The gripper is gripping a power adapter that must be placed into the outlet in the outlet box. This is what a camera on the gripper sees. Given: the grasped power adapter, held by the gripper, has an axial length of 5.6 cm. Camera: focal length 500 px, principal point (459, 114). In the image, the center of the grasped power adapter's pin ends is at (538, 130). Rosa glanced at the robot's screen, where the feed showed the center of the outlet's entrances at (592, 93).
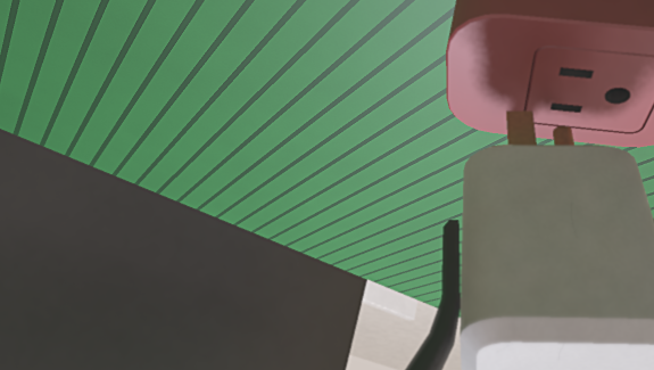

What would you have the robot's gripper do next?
Swing the power adapter's rear end 6.8° left and 5.6° to the far side, pivoting on its tip. Roll it 2.1° clockwise, as seen from its rear end. Shift the power adapter 13.1 mm right and 7.4 mm to the near side. Then guide it straight in.
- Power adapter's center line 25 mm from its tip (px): (548, 215)
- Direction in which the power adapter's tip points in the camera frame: [0.02, -0.71, 0.71]
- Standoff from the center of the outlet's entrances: 5.4 mm
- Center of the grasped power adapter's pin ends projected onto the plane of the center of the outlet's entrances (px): (538, 113)
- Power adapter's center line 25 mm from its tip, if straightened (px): (535, 221)
